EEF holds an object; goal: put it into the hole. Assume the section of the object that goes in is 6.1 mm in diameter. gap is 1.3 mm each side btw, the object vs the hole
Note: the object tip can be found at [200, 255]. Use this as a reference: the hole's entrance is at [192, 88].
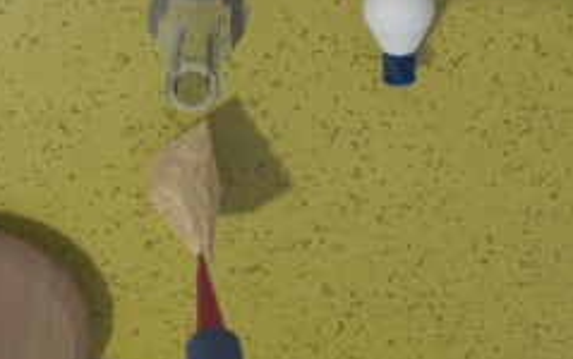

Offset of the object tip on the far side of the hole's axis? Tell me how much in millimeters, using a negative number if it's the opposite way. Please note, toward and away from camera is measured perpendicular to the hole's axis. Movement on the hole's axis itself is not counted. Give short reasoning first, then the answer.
Tip at [200, 255], hole at [192, 88]
Gap along the axis ≈ 35.3 mm
Pushed straight in, it lands at [202, 172]
Its miss has a component of 83.0 px to the far side
Scale that way ≈ 3.88 px/mm
Offset = 83.0 / 3.88 = 21.4 mm
Answer: 21.4
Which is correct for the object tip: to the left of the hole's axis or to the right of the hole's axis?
right
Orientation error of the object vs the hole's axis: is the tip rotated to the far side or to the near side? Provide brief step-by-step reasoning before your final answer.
If it were straight, the object would be seen about 34° from end-on
It's seen about 30° from end-on
Its tail end leans 34 - 30 = 4° to the near side, so its tip points to the far side
Answer: far side
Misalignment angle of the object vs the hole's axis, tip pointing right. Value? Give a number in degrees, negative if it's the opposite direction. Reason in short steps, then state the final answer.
Tip at [200, 255]
30 mm back along its center line: [212, 339]
If it were straight, that would be at [198, 348]
The difference has a component of 12.9 px right
At about 5.69 px/mm, that's 12.9 / 5.69 = 2.3 mm
Its tail end leans asin(2.3 / 30) = 4° that way, so its tip points left
Answer: -4
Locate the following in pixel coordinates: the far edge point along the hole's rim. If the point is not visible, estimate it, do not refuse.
[191, 106]
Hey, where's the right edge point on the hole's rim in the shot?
[211, 89]
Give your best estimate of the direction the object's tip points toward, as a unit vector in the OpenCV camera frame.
[-0.12, -0.37, 0.92]
